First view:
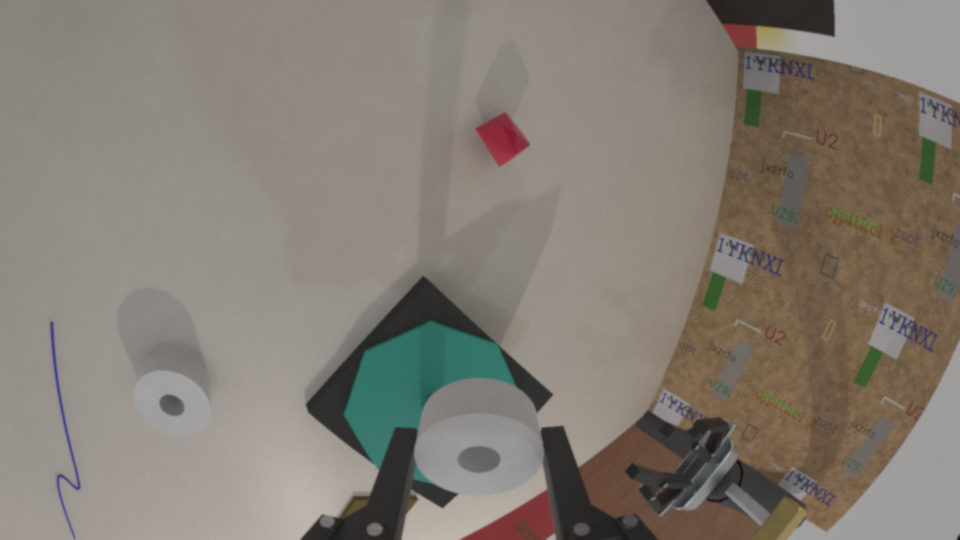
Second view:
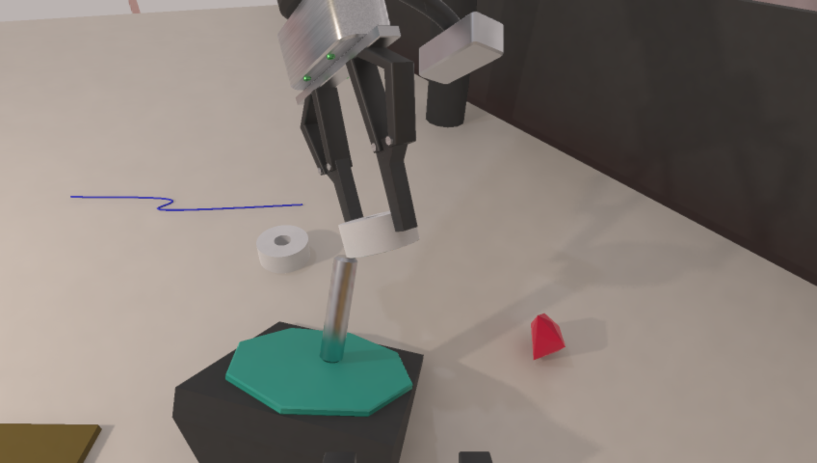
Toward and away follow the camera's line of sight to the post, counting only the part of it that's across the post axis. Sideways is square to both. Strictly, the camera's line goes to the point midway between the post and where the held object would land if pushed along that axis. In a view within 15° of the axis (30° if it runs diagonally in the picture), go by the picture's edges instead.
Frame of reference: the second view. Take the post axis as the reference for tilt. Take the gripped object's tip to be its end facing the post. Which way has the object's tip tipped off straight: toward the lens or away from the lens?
Toward the lens, by 2°.
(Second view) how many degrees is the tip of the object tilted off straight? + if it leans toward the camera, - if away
+2°
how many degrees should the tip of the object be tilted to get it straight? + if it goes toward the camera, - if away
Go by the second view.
-2°
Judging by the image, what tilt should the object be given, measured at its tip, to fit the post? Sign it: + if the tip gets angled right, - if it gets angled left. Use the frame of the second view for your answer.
-23°
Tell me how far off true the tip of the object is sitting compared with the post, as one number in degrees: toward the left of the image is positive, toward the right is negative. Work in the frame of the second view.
-23°
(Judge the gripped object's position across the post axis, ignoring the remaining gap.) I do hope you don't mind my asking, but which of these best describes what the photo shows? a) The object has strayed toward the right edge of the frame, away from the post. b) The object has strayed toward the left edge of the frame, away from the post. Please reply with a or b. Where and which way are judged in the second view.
a
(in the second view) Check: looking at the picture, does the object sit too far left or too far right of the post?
Too far right
